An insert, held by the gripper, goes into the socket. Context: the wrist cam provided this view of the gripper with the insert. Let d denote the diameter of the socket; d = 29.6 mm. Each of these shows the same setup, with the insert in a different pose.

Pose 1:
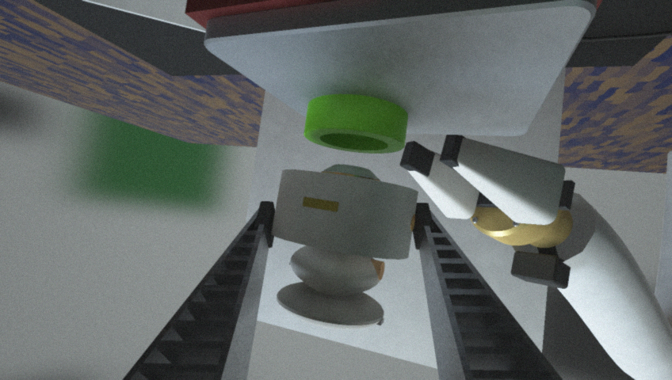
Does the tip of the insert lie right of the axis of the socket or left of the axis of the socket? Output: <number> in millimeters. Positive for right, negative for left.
0.8
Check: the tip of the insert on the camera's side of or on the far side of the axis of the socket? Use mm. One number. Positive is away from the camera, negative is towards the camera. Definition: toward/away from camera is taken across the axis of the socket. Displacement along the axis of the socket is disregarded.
2.0
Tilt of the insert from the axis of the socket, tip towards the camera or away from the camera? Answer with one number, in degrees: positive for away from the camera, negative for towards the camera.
-1
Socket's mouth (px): (353, 142)

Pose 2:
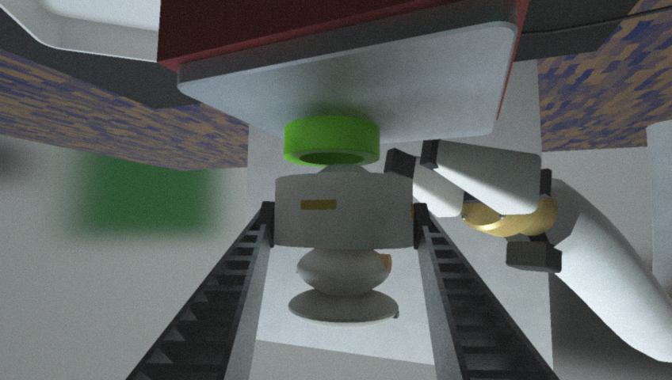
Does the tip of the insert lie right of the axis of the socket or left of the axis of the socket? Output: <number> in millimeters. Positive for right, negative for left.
5.5
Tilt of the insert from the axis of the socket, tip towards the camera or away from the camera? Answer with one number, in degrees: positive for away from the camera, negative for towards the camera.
0
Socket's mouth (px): (331, 159)

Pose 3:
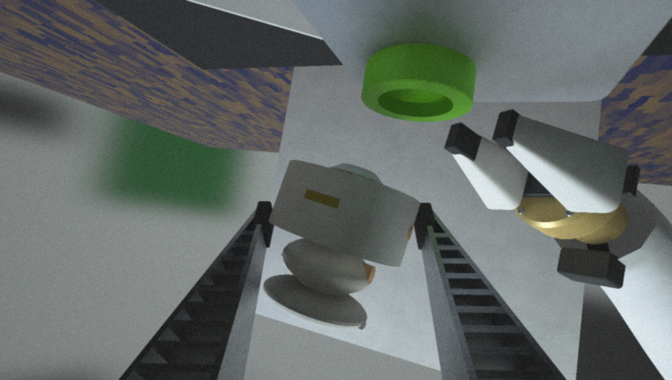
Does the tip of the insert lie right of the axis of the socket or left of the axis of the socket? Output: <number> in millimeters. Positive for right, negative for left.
-18.7
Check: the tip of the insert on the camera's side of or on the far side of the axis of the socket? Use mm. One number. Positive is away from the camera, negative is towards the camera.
11.8
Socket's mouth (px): (414, 104)

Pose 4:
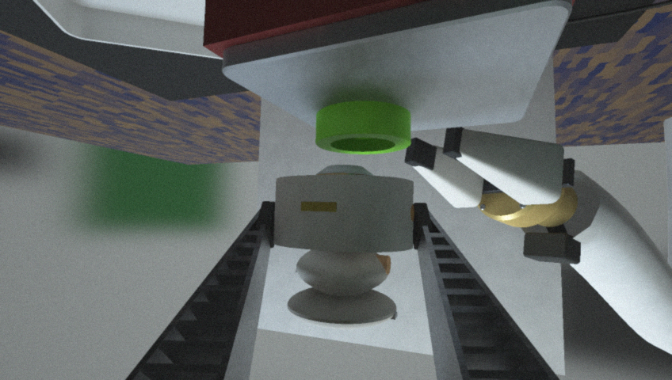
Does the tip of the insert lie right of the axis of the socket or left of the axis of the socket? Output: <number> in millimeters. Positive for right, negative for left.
-7.6
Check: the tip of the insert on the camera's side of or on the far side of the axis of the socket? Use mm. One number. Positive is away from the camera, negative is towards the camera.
-7.4
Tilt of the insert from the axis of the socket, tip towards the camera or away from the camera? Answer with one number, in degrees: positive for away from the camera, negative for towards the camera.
-1
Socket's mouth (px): (362, 145)
